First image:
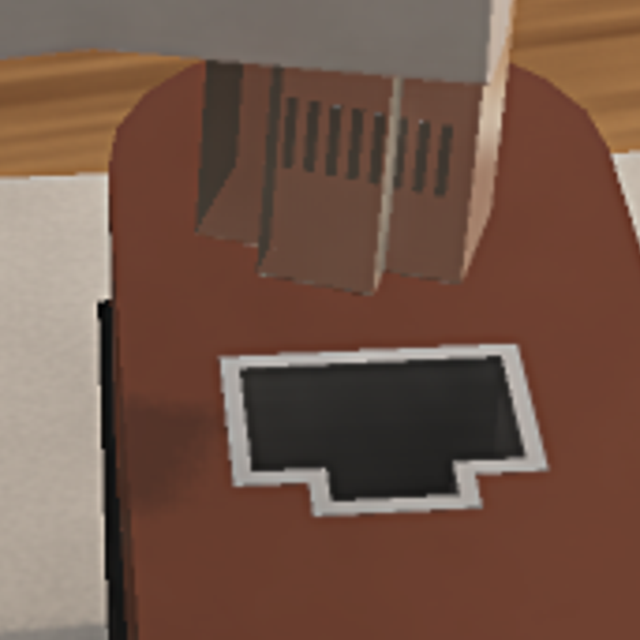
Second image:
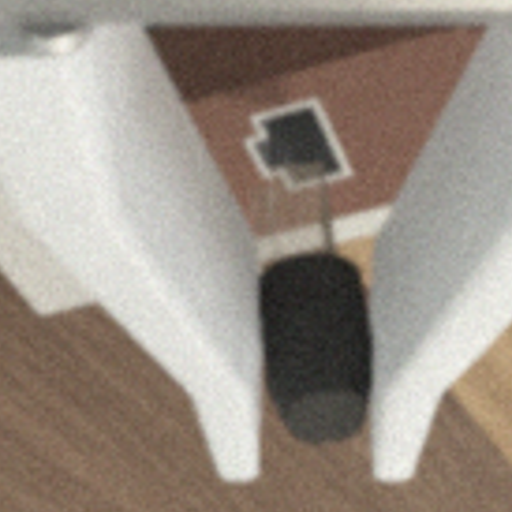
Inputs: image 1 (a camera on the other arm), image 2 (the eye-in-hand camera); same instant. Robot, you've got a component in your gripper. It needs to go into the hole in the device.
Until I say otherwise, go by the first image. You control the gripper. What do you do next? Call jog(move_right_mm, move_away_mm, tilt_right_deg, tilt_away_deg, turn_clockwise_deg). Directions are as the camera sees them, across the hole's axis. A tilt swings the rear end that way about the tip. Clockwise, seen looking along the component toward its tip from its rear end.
jog(1.9, 0.4, -3, -6, -20)
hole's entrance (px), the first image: (380, 413)
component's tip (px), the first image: (344, 226)
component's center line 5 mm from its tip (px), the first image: (354, 124)
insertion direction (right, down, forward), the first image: [-0.02, 0.83, 0.55]
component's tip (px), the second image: (294, 197)
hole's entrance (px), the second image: (302, 146)
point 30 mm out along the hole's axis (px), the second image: (300, 328)
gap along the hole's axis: 10.8 mm
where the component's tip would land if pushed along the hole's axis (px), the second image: (295, 136)
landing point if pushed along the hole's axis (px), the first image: (338, 418)
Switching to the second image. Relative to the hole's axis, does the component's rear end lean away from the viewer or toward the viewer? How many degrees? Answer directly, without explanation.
1° away
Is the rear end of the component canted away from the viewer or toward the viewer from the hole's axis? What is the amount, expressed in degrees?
1° away
